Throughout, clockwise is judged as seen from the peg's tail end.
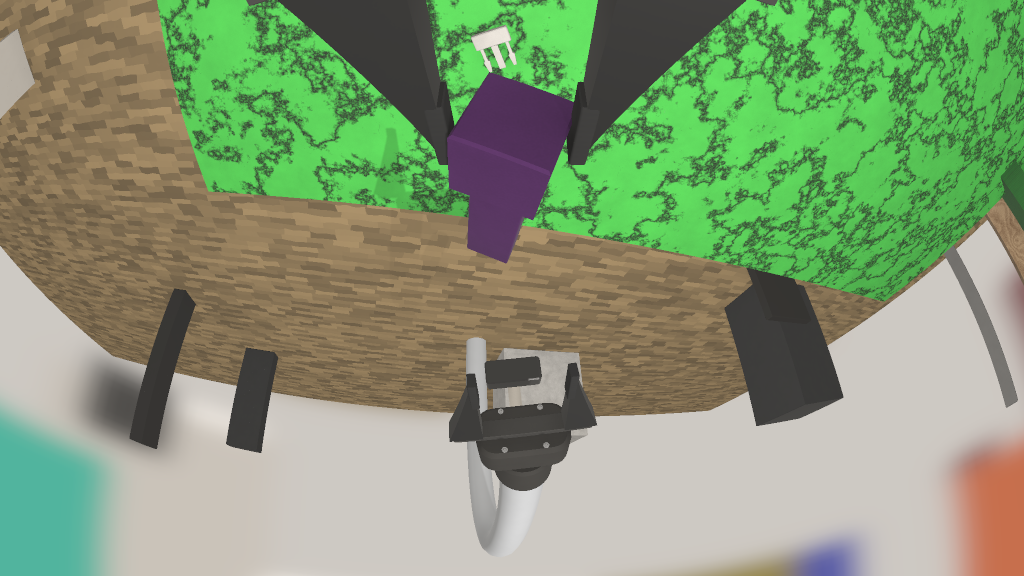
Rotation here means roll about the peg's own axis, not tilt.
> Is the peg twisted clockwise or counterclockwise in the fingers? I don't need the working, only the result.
clockwise
